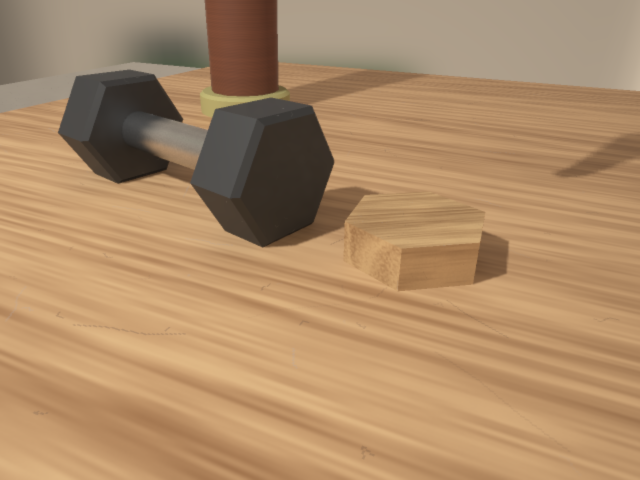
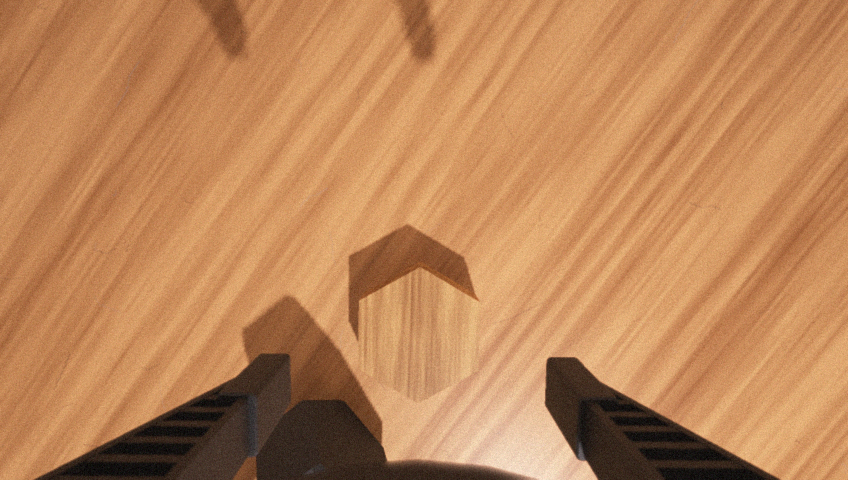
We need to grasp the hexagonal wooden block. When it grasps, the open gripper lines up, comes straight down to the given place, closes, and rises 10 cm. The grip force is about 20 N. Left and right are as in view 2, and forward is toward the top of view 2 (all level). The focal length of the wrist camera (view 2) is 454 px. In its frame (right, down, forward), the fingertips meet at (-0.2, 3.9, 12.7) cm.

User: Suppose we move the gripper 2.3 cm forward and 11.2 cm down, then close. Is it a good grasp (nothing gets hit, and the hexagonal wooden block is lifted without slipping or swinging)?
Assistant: No

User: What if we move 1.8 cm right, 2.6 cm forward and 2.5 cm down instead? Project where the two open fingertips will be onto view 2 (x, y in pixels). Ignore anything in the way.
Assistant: (366, 271) and (581, 274)

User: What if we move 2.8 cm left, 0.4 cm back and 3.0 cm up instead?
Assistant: (120, 452) and (454, 455)

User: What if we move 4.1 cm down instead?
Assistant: (323, 335) and (514, 337)

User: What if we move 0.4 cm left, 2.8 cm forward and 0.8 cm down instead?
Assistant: (284, 273) and (527, 277)
